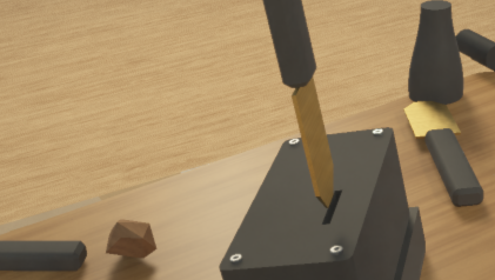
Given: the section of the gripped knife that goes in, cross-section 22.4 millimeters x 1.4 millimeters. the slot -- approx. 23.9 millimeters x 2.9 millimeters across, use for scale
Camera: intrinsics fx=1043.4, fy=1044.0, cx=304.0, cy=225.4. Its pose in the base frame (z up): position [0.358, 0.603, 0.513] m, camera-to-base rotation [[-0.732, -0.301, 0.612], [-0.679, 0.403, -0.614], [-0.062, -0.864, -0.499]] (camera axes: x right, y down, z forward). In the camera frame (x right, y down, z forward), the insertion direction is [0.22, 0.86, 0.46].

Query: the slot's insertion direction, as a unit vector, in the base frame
[-0.14, -0.08, -0.99]
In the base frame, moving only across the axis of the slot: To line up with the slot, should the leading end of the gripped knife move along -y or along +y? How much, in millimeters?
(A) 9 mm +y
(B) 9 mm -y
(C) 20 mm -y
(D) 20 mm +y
B
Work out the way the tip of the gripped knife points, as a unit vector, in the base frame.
[-0.14, -0.08, -0.99]
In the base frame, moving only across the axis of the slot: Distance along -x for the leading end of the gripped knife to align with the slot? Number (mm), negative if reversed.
-9
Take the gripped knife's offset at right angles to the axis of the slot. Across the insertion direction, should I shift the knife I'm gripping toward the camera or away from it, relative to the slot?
I should shift it away from the camera.
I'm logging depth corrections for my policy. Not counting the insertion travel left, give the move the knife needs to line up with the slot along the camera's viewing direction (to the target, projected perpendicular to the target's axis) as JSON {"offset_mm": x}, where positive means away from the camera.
{"offset_mm": 12}
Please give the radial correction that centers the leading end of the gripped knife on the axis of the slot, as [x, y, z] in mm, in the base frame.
[8.9, -8.7, -0.5]
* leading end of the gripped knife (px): [329, 201]
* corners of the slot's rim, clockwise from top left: [334, 190], [342, 190], [329, 224], [321, 224]
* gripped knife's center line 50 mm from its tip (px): [295, 58]
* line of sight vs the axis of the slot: 63 deg
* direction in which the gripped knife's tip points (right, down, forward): [0.22, 0.86, 0.46]
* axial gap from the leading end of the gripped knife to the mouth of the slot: 8 mm
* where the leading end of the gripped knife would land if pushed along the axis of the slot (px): [335, 223]
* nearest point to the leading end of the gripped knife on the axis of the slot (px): [327, 185]
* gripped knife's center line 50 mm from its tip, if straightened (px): [295, 58]
